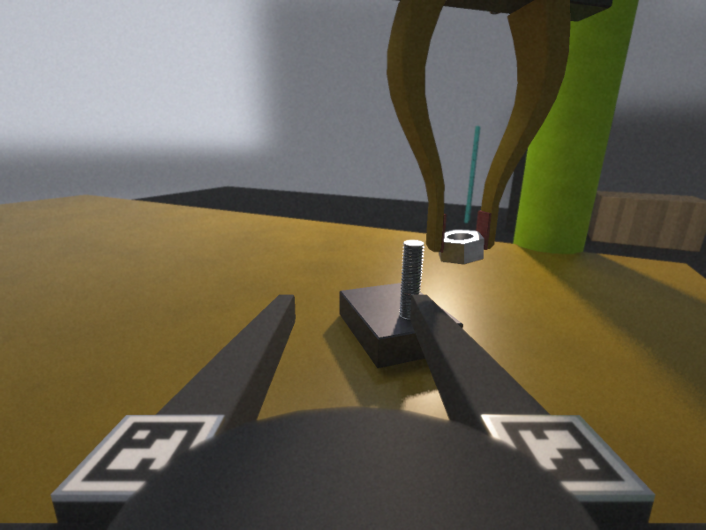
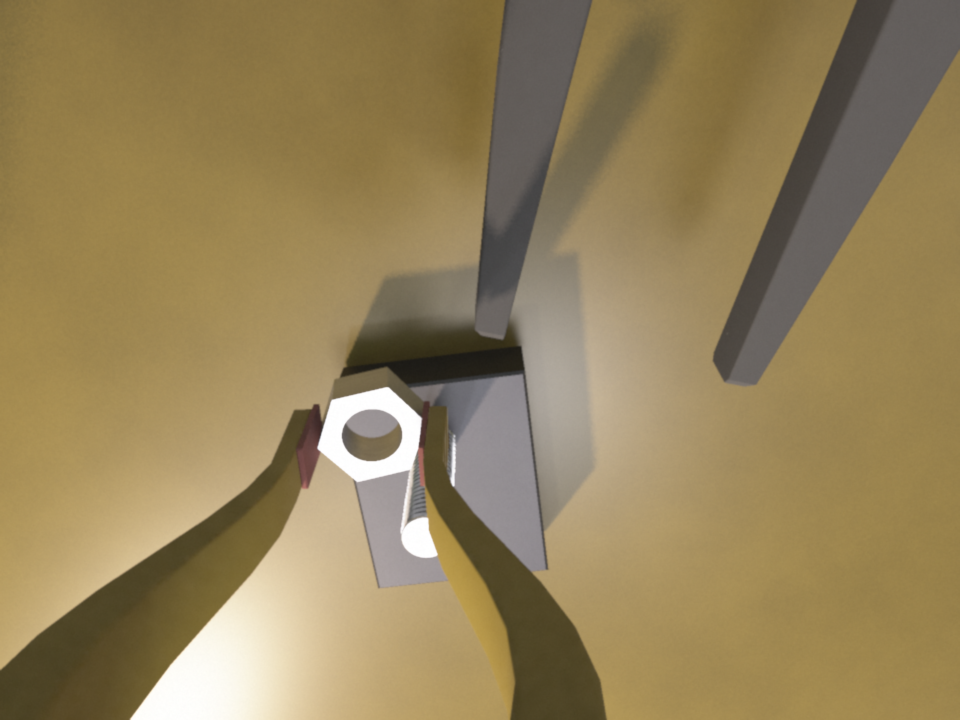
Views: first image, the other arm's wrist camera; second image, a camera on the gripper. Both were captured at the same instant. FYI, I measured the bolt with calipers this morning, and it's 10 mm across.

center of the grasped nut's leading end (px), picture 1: (460, 256)
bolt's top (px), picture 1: (413, 242)
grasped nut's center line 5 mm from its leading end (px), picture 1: (460, 245)
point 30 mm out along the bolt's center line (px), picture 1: (418, 177)
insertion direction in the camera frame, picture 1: [-0.01, 0.95, 0.32]
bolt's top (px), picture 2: (425, 538)
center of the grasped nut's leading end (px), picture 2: (372, 412)
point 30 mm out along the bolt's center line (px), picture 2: (414, 653)
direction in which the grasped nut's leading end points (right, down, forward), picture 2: [-0.13, -0.41, 0.90]
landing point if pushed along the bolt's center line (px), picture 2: (373, 408)
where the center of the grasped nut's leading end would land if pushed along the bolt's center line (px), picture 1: (459, 260)
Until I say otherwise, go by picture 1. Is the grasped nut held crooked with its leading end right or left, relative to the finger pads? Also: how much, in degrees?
right, 7 degrees
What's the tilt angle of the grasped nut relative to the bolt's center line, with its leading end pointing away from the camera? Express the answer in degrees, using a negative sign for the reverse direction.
2
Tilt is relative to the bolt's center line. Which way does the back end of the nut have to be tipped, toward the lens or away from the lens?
Away from the lens
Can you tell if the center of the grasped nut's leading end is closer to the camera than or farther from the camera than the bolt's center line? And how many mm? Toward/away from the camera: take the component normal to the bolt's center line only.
closer, 22 mm
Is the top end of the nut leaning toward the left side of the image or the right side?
Left side
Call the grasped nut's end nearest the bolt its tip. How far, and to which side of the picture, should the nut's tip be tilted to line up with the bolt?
6° to the left
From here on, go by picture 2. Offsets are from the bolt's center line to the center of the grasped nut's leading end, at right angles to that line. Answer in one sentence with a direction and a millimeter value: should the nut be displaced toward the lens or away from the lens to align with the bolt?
It should be displaced 26 mm away from the lens.
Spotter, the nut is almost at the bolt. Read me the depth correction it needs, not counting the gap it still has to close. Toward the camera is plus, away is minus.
-26 mm
